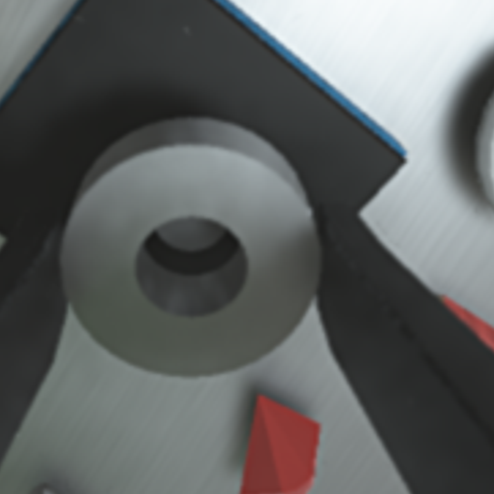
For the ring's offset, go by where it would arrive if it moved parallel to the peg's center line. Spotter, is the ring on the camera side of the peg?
Yes
